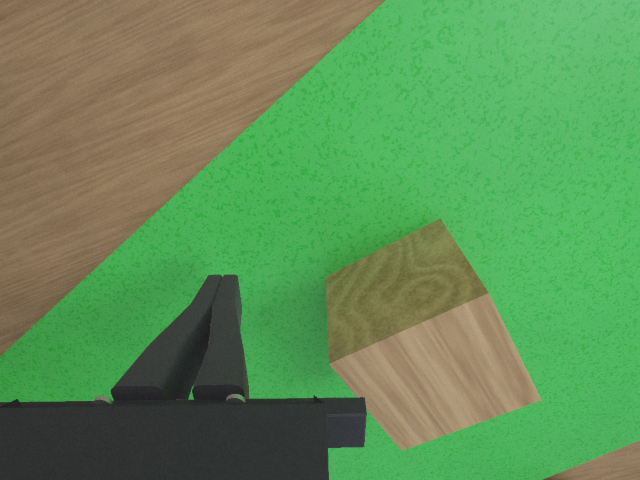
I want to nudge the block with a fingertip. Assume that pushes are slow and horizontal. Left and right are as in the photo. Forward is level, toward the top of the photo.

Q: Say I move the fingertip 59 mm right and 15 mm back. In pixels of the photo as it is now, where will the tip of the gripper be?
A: (366, 321)

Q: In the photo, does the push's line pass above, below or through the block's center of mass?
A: Through it

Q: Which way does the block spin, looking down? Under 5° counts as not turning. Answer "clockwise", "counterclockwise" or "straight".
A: straight

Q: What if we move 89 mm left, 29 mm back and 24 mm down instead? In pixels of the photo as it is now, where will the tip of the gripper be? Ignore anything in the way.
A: (64, 313)

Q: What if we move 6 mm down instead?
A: (228, 284)

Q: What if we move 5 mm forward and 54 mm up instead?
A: (184, 392)

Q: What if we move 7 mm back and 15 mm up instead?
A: (219, 332)

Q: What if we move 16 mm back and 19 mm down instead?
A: (237, 297)

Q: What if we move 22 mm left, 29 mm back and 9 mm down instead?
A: (189, 332)

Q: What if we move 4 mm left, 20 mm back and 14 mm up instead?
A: (213, 353)

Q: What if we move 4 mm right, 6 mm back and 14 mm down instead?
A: (242, 285)
